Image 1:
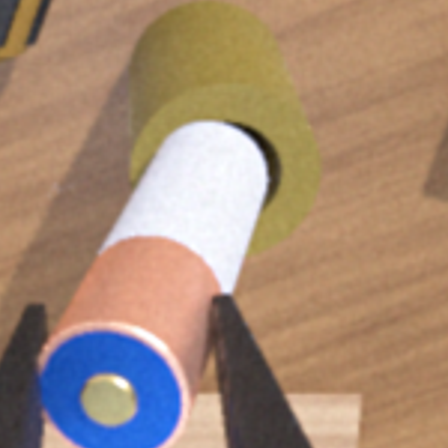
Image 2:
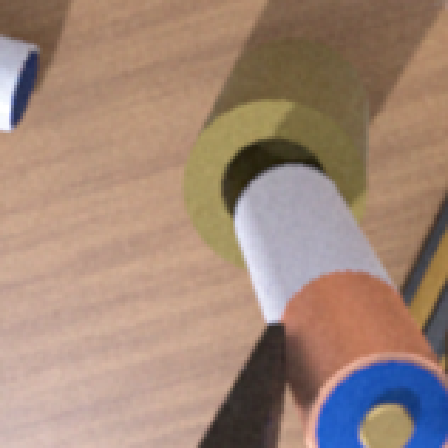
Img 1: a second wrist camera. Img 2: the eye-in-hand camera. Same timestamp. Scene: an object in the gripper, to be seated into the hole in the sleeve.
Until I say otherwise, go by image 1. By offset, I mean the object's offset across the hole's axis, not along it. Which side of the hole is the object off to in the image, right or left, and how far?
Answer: Left, 2 mm
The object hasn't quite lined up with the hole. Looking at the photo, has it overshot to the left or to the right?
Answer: It has overshot to the left.
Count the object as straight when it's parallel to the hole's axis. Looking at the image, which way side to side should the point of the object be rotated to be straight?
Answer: Left
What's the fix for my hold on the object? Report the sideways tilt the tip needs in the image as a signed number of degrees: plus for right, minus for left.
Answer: -13.4°
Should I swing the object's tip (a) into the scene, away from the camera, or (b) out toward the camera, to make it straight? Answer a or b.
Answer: b
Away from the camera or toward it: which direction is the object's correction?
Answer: Away from the camera.
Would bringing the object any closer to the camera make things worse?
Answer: Yes
